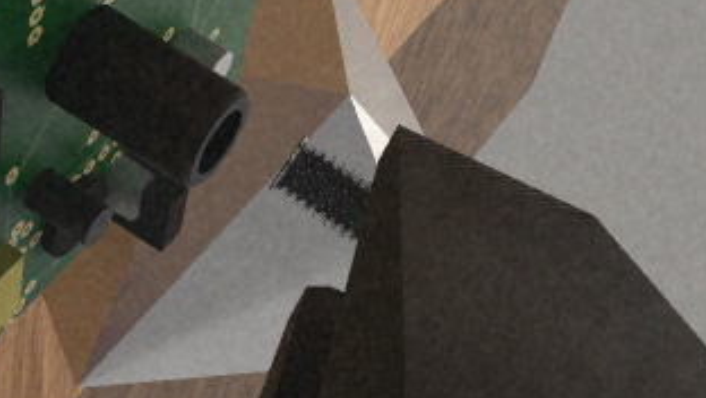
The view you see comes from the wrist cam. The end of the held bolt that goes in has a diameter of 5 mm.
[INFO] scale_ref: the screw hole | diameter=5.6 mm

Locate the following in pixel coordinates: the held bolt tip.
(286,161)
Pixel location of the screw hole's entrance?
(220,141)
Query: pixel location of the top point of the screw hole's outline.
(240,110)
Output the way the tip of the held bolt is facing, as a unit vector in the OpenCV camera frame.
[-0.83, -0.55, -0.06]
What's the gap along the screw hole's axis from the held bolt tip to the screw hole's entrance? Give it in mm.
6 mm
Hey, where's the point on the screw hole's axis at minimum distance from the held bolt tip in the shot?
(282,180)
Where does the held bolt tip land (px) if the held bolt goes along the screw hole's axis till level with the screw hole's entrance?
(223,122)
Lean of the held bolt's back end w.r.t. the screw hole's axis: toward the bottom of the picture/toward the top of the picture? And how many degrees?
2° down
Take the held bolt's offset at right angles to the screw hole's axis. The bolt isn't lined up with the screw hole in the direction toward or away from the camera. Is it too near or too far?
Too near
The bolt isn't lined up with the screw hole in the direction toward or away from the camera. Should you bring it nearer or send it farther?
Farther
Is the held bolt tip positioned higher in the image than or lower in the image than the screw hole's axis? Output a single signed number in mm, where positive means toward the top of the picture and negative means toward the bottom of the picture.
1
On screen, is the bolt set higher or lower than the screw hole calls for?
higher
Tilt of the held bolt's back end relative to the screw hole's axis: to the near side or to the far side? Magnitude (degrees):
14° to the far side
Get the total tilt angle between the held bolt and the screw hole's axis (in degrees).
14
